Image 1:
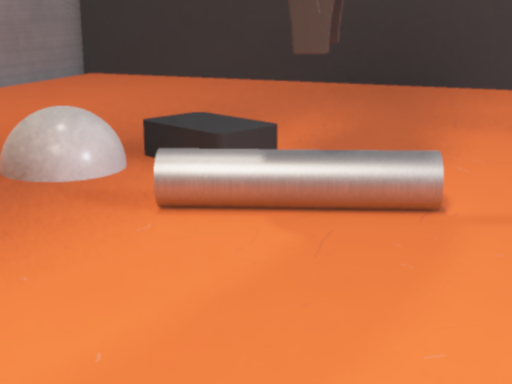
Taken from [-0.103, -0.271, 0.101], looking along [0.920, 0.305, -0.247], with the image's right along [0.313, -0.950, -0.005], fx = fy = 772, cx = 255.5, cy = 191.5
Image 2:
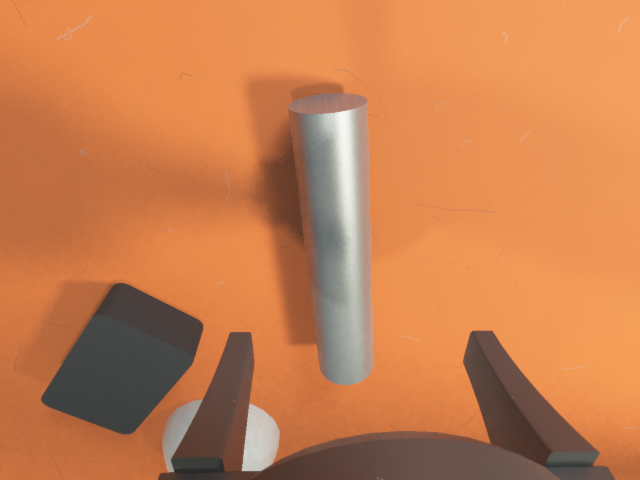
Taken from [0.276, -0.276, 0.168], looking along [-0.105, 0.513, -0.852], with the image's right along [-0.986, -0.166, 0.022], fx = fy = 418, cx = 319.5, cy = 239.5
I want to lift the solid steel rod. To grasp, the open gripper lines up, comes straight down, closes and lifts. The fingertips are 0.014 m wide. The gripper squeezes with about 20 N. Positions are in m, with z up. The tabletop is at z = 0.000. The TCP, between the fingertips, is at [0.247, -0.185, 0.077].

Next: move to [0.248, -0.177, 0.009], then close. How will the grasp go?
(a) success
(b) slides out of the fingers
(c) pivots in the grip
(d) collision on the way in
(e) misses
a
